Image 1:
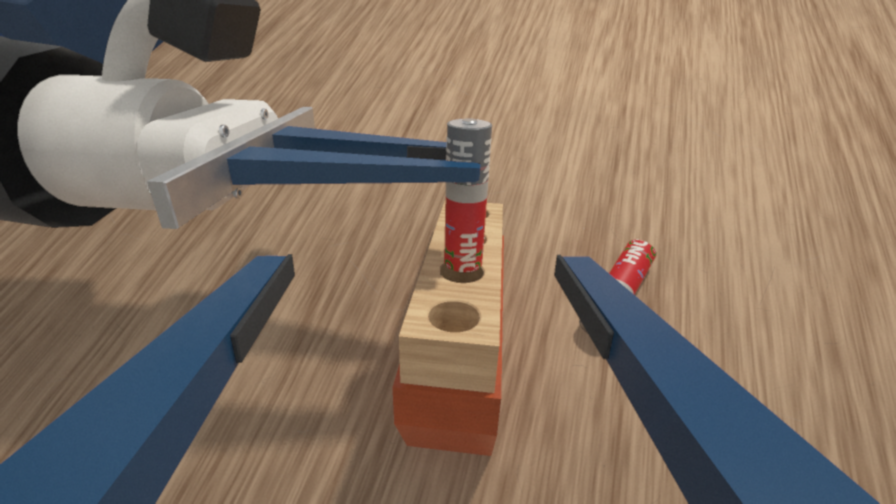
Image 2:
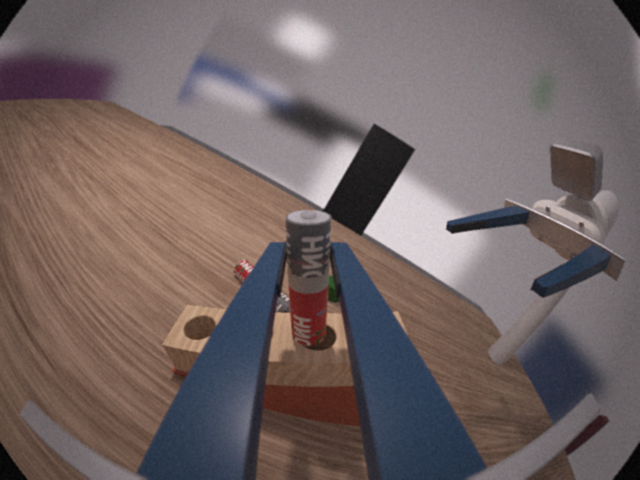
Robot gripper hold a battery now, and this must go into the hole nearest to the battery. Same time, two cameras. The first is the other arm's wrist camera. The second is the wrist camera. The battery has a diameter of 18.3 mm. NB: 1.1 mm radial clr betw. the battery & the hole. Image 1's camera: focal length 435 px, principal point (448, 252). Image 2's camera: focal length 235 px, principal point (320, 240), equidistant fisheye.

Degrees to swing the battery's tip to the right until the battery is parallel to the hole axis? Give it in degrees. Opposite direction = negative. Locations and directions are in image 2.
0
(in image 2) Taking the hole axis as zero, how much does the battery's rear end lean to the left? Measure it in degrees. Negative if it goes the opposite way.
0
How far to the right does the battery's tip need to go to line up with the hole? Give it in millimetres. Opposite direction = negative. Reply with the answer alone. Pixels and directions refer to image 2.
4.8
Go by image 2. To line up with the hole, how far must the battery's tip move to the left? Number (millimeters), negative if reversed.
-4.8
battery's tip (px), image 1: (463, 262)
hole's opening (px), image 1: (461, 270)
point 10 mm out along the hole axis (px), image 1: (462, 251)
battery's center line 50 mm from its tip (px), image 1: (468, 159)
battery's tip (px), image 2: (308, 333)
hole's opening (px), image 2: (317, 335)
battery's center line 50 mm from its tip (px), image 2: (308, 250)
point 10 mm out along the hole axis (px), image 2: (317, 322)
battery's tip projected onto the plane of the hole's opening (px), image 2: (308, 335)
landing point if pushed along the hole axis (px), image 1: (463, 265)
